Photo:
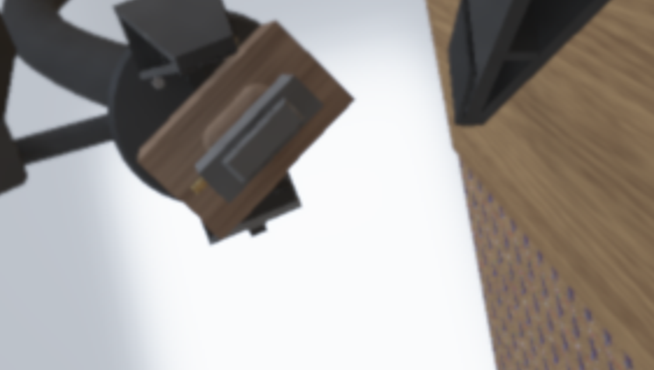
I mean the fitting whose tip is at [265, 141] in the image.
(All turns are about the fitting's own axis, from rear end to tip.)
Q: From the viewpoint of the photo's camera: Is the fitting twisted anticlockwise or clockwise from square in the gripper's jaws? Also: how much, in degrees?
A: 24° anticlockwise
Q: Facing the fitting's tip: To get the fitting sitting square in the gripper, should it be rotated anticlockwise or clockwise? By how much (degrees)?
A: 24° clockwise
